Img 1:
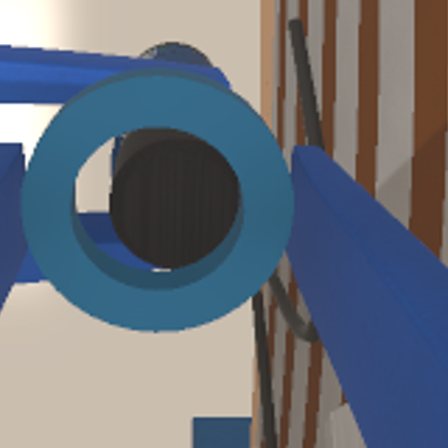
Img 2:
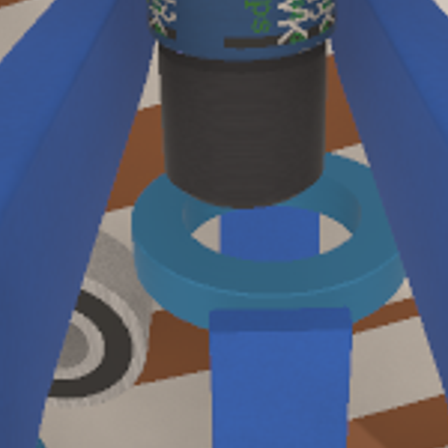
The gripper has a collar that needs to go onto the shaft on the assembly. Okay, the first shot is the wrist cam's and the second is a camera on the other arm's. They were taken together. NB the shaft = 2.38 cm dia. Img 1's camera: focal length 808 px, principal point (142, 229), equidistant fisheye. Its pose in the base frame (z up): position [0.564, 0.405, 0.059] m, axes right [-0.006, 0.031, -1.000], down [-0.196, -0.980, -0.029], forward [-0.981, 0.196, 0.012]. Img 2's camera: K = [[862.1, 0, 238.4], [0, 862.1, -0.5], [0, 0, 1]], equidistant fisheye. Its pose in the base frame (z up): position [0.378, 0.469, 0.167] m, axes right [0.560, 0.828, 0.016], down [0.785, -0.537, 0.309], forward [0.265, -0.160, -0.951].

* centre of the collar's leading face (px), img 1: (157, 195)
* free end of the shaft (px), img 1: (179, 210)
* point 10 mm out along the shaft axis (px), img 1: (180, 232)
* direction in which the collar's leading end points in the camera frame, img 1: [0.02, -0.37, 0.93]
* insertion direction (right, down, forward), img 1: [0.02, -0.37, 0.93]
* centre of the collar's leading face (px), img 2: (271, 210)
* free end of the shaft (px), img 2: (244, 174)
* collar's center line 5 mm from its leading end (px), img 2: (271, 238)
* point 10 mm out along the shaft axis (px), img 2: (245, 229)
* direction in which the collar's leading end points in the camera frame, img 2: [-0.02, -0.95, -0.31]
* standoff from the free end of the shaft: 4 mm
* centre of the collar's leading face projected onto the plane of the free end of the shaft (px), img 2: (271, 186)
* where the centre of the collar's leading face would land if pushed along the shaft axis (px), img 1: (157, 187)
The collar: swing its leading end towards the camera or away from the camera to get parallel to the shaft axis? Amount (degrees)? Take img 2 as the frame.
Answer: 0°
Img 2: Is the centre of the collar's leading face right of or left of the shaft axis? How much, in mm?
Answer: right, 4 mm
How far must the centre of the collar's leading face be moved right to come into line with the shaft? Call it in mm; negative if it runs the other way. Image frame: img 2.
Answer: -4
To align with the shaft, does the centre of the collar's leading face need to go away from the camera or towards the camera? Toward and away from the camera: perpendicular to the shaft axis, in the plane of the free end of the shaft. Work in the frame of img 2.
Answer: away
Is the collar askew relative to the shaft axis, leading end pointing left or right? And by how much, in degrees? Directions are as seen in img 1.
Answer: 0°
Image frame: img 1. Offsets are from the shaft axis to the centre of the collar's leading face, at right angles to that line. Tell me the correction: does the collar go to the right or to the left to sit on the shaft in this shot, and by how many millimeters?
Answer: To the right, 4 millimeters
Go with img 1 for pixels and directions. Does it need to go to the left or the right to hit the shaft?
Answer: right
